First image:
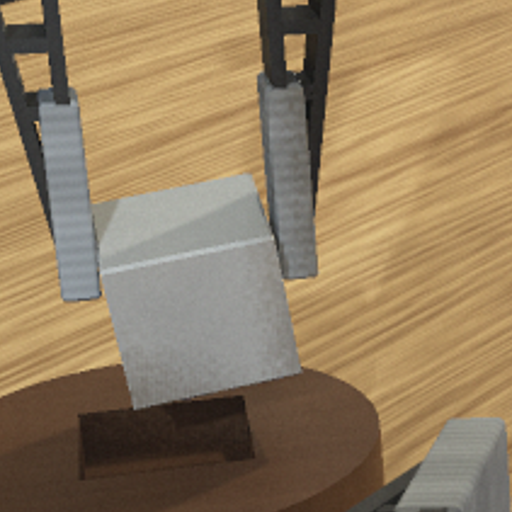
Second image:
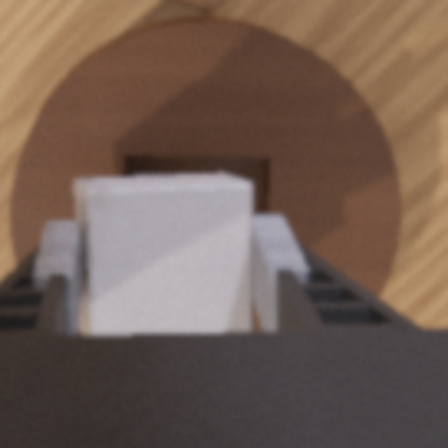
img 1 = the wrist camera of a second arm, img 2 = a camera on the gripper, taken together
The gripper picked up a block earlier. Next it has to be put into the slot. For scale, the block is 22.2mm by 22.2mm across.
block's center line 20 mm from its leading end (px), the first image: (179, 224)
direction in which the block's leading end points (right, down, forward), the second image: [-0.07, -0.11, 0.99]
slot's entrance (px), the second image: (194, 228)
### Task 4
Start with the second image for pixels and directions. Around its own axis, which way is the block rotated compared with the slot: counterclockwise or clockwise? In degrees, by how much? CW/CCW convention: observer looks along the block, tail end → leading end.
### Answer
counterclockwise, 3°
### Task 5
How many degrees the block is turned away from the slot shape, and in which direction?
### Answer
3° counterclockwise
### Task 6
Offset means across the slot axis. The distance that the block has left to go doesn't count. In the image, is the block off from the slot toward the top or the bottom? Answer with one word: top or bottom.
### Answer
bottom
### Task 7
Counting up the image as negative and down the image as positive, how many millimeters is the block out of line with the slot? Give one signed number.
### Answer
+1 mm
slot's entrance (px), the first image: (164, 435)
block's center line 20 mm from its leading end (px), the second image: (170, 268)
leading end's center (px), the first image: (209, 356)
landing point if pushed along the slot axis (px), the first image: (217, 426)
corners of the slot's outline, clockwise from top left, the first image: (78, 414), (243, 394), (255, 459), (78, 480)
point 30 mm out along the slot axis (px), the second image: (210, 275)
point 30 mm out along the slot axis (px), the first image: (137, 227)
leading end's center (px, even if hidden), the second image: (150, 250)
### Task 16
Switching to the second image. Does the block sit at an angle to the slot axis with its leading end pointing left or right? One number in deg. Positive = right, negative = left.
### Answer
-5
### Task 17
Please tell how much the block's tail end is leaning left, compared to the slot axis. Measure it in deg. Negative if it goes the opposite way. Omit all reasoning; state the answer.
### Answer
-5
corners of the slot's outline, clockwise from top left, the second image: (123, 155), (271, 157), (264, 300), (120, 297)
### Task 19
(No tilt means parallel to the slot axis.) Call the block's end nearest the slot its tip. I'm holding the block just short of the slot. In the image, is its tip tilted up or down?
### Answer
Down
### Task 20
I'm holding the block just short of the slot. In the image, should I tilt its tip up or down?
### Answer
Up
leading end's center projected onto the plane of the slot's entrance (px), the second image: (148, 235)
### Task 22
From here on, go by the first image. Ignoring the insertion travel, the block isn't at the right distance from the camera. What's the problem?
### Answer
It's too far from the camera.
